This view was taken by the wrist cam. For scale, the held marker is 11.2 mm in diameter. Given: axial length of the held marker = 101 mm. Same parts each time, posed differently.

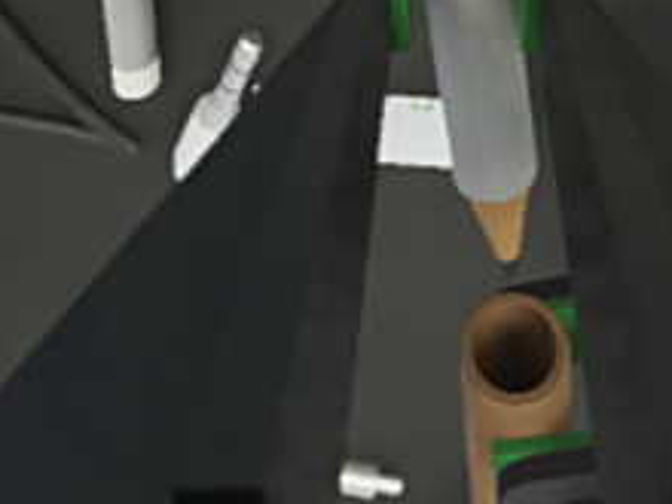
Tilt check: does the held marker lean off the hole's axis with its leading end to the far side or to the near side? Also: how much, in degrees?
4° to the near side
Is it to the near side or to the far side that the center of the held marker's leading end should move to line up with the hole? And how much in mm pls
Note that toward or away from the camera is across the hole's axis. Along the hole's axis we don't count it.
3.7 mm to the near side
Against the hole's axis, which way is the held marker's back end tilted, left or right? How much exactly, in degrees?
4° left
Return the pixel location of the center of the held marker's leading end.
(510, 276)
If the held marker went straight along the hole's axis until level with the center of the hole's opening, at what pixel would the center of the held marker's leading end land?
(512, 317)
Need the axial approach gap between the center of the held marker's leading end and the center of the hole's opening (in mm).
7.8

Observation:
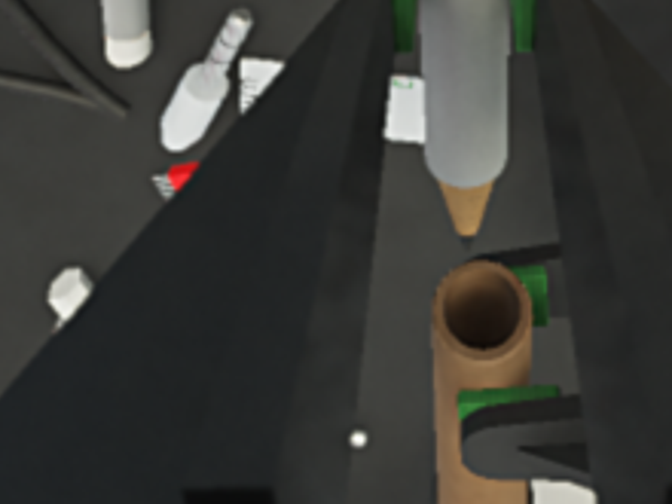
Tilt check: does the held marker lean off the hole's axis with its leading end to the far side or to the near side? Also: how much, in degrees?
0°
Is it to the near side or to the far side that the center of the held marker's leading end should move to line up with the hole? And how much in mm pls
1.1 mm to the near side
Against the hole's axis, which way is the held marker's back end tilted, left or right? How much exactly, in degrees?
0°
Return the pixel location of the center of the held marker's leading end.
(467, 247)
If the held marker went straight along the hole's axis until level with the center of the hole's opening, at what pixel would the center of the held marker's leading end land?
(467, 300)
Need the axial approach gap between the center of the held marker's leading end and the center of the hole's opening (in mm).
10.8

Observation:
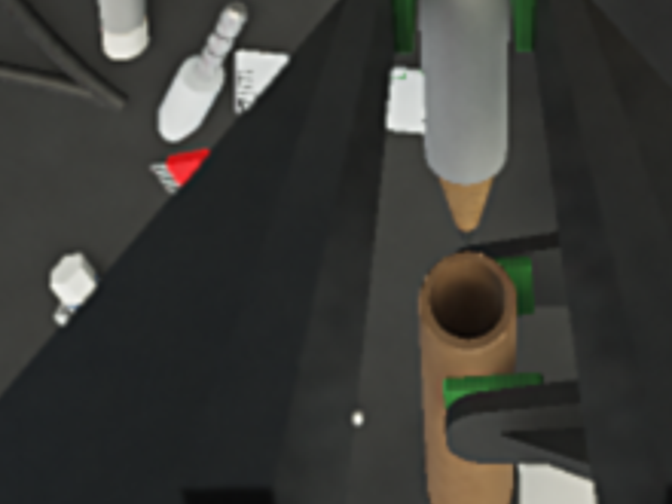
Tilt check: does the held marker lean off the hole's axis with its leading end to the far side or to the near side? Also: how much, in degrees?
0°
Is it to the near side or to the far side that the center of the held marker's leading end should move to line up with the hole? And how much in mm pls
0.0 mm
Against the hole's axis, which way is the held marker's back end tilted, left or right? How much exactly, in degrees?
0°
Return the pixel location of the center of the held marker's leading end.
(467, 241)
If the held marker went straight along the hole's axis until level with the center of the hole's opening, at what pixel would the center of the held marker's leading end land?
(467, 297)
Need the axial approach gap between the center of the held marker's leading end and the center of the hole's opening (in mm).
12.0

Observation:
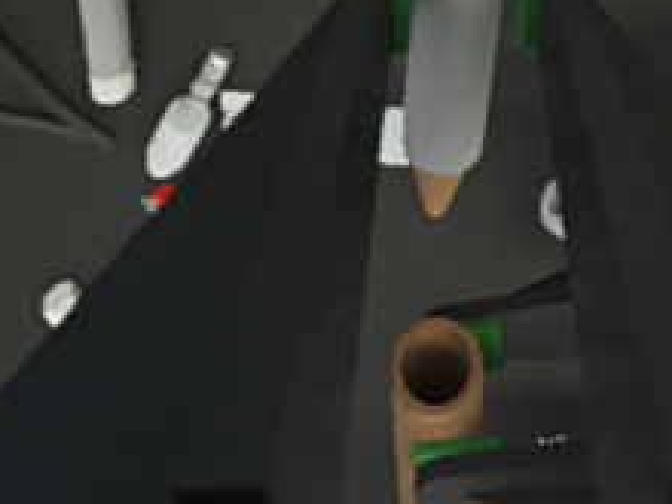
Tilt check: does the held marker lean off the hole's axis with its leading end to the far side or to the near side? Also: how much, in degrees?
2° to the far side
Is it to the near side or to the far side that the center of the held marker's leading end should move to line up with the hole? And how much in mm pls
1.5 mm to the near side
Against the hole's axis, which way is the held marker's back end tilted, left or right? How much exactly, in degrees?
6° right
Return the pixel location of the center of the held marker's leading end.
(432, 226)
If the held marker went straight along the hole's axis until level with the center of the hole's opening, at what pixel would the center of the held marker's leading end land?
(437, 353)
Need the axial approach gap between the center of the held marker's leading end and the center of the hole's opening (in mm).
29.7

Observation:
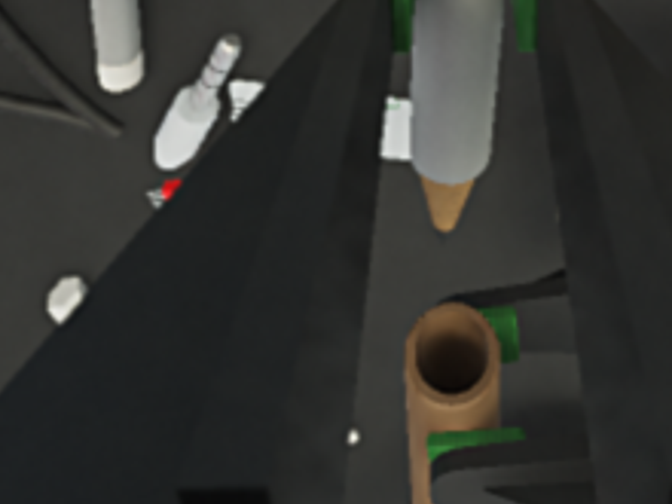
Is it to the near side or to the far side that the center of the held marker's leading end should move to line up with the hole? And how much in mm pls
1.3 mm to the near side
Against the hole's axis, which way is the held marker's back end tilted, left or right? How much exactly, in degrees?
4° right
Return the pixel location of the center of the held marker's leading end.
(442, 241)
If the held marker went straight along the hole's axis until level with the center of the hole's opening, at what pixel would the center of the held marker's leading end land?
(445, 342)
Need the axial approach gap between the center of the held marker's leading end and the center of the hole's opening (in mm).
22.3
